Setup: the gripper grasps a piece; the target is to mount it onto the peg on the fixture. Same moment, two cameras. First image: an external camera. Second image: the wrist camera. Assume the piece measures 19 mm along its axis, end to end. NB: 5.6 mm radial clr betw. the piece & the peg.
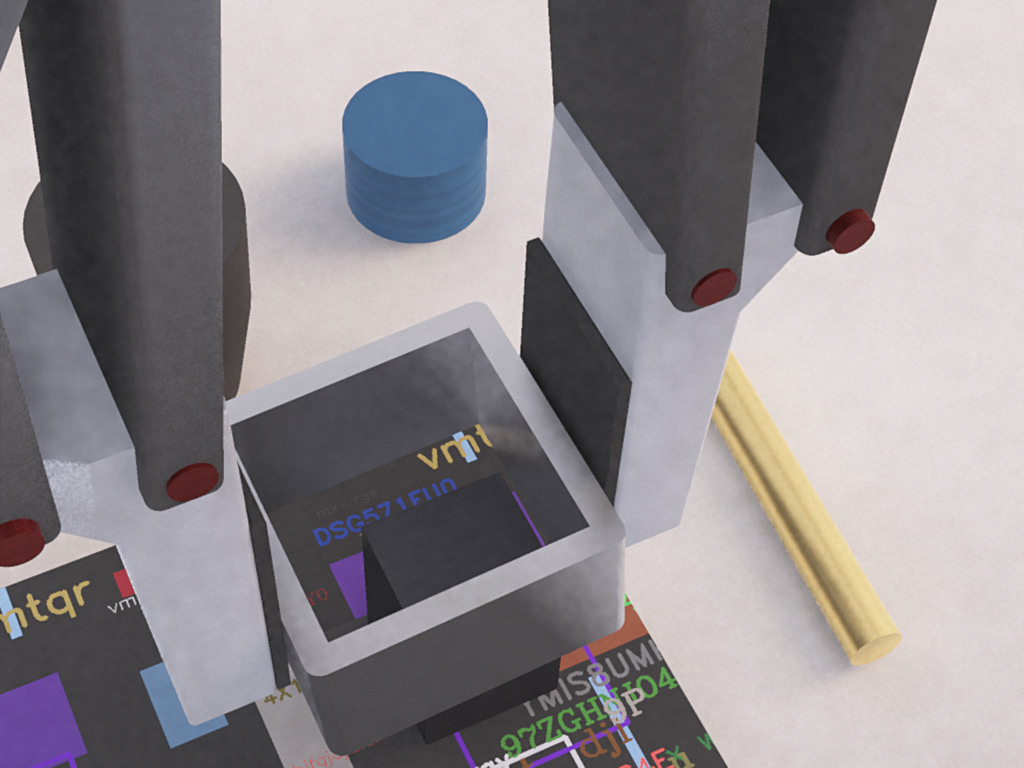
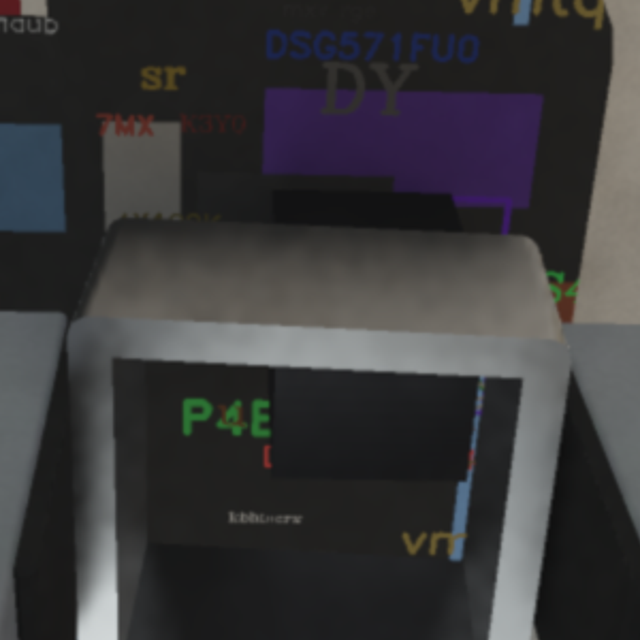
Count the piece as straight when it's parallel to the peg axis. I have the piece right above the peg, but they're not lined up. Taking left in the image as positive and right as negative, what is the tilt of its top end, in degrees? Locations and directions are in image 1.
4°
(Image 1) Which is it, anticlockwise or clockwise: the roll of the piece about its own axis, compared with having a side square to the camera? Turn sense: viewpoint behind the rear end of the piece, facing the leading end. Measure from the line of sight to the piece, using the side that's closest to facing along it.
anticlockwise
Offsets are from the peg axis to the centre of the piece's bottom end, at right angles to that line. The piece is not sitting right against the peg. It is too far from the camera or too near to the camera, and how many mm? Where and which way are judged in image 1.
Too near to the camera, by 2.7 mm.
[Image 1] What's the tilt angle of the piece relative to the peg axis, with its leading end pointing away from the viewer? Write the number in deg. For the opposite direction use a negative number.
0
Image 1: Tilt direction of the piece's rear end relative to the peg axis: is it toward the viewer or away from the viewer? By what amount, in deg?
0°
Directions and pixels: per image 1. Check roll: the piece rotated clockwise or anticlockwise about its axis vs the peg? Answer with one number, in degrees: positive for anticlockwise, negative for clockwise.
0
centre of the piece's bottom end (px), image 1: [418, 566]
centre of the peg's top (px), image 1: [463, 559]
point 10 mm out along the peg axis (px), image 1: [464, 514]
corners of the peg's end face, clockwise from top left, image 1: [361, 526], [500, 471], [568, 592], [424, 652]
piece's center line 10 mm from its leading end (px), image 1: [410, 521]
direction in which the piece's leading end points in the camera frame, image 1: [0.04, 0.58, 0.81]
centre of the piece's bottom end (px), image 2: [312, 413]
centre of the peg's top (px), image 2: [376, 396]
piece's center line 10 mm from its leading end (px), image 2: [309, 474]
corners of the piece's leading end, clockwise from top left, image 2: [105, 214], [541, 235], [494, 590], [113, 568]
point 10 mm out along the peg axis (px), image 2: [386, 457]
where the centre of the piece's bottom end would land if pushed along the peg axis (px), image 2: [310, 396]
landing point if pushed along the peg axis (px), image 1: [418, 579]
